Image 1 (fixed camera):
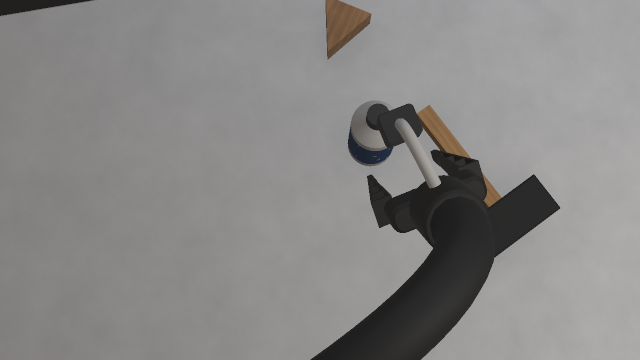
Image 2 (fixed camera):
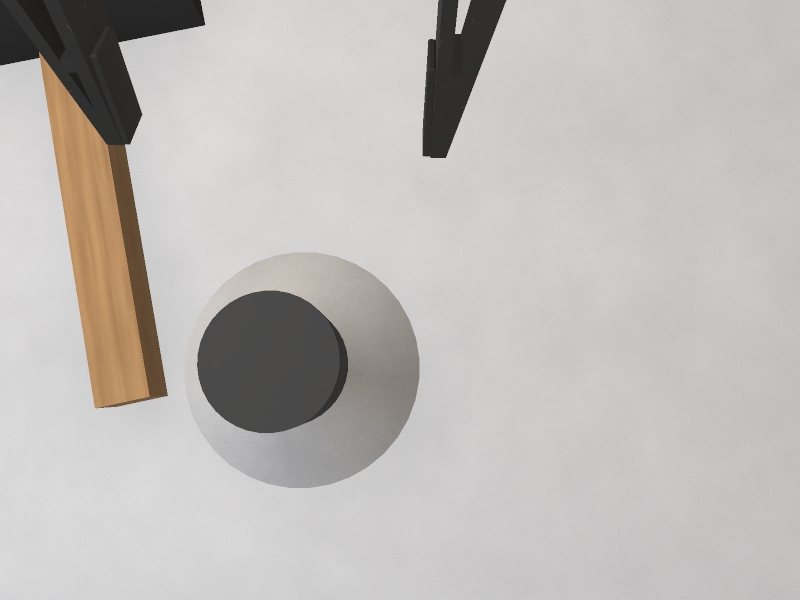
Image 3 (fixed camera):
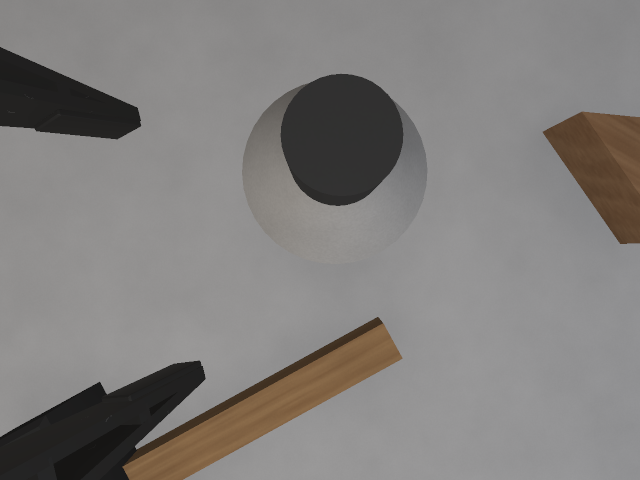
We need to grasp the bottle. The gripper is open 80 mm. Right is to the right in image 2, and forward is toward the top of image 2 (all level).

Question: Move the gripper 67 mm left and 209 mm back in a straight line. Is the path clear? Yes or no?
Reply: No
